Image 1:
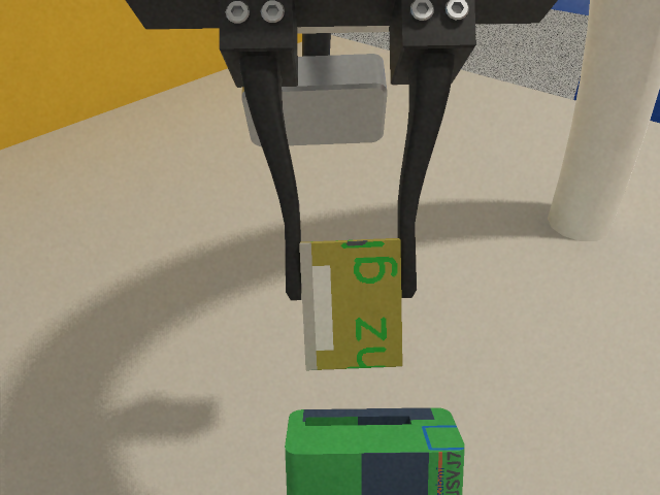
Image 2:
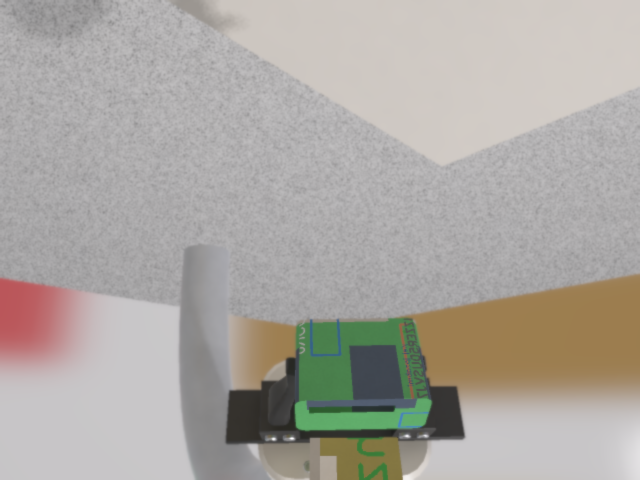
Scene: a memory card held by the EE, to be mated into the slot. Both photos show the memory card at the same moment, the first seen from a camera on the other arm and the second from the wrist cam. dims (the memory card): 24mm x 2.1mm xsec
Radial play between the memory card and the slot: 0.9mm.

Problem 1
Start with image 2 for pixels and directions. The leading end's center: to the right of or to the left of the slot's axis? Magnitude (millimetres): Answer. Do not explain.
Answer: 0 mm
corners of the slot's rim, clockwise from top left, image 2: [309, 407], [395, 405], [394, 411], [309, 413]
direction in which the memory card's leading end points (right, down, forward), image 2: [0.00, -0.65, 0.76]
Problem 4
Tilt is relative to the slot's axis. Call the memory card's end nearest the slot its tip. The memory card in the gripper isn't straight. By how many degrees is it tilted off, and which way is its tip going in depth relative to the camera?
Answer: 4°, tip away from the camera
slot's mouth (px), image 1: [357, 420]
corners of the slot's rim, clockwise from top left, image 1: [305, 417], [409, 415], [411, 424], [305, 426]
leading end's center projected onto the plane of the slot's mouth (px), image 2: [350, 400]
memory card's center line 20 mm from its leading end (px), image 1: [351, 289]
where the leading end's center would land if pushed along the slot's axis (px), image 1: [354, 409]
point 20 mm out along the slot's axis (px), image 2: [357, 478]
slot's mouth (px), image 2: [352, 409]
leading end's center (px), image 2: [353, 439]
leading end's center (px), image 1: [353, 367]
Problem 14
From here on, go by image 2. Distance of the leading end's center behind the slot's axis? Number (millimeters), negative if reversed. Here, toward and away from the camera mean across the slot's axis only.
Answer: -5
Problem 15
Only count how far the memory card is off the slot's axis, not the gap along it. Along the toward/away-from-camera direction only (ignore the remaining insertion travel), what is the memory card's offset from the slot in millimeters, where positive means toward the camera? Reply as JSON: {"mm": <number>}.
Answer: {"mm": 5}
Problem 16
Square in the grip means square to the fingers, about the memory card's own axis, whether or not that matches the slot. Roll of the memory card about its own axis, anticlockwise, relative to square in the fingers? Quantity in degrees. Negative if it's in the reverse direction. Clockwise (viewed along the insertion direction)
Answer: 0
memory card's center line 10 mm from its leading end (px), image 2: [355, 475]
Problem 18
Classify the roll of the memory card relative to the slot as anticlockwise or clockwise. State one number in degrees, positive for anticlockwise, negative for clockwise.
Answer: 1
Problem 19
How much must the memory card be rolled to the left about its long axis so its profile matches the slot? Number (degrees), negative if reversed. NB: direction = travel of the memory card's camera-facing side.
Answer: -1
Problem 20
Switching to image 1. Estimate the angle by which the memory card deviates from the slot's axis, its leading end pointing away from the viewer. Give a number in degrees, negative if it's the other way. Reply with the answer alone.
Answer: -3
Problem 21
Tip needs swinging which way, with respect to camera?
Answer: Away from the camera.
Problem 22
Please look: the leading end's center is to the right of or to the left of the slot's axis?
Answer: left
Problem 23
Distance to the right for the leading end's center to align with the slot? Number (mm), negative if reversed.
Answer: 1
